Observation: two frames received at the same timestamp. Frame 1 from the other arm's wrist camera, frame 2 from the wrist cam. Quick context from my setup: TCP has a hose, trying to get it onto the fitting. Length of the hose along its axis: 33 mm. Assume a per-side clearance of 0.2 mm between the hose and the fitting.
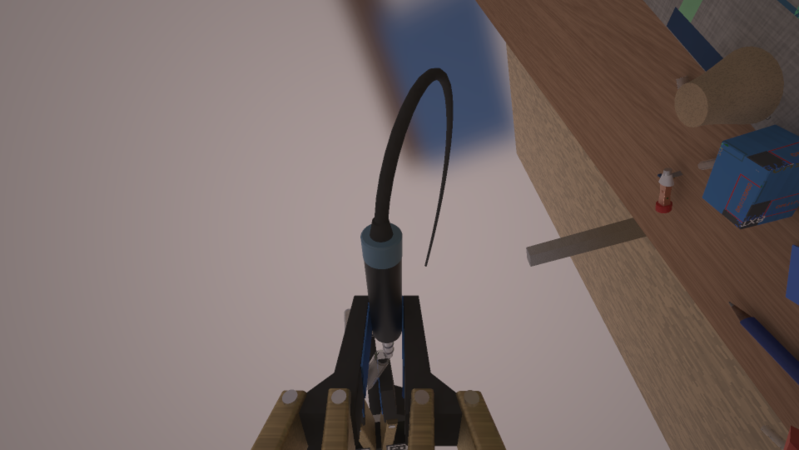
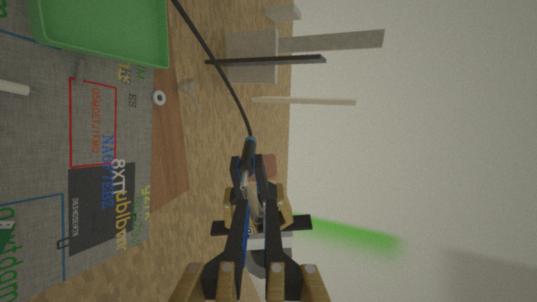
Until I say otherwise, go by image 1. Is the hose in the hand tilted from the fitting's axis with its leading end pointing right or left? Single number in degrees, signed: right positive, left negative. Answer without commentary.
19

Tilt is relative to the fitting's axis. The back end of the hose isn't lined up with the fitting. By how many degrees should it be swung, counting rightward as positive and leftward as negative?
+19°

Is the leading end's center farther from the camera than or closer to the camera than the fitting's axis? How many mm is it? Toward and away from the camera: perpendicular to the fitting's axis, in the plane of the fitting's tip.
0 mm

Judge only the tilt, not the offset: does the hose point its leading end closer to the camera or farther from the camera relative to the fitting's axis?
closer

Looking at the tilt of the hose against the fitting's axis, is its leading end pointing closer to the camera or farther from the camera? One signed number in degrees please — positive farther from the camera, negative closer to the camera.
-2

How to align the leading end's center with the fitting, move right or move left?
right

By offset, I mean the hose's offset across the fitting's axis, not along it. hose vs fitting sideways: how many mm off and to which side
3 mm, left
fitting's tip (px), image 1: (388, 354)
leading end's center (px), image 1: (382, 357)
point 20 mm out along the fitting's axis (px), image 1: (389, 371)
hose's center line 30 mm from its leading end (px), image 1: (367, 379)
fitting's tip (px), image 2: (243, 187)
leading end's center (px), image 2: (247, 189)
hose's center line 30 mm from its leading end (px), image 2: (257, 215)
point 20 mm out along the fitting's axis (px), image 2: (240, 205)
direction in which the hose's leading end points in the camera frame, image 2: [-0.31, -0.42, 0.85]
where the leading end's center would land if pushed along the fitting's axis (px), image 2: (247, 188)
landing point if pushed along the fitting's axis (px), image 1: (382, 355)
